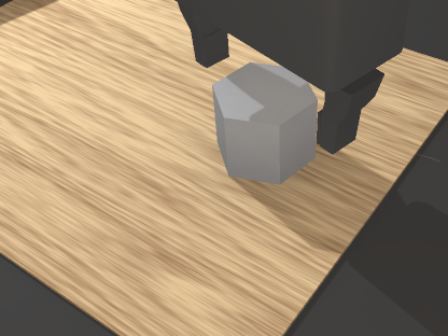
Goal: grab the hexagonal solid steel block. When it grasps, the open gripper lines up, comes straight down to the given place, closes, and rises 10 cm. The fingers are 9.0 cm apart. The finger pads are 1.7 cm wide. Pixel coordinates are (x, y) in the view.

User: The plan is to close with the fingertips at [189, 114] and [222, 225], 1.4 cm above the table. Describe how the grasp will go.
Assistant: The fingers miss it, and close on air.
